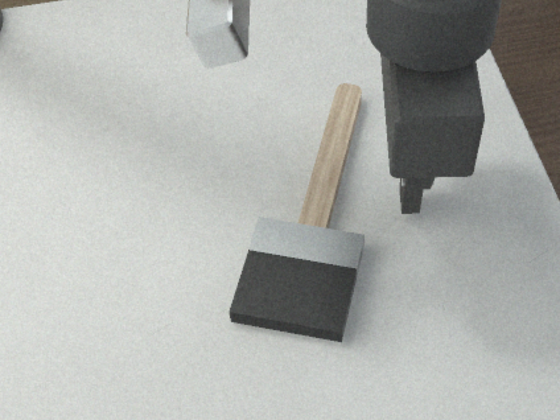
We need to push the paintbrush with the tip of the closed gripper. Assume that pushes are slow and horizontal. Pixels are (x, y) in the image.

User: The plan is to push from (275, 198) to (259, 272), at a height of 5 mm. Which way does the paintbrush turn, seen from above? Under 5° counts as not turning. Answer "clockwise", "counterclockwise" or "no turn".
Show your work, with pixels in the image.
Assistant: In the image, it goes mostly down.
The center of mass is at (311, 233).
The push's line passes left of the center of mass.
Pushing down, left of the center of mass, turns it counterclockwise.
Answer: counterclockwise
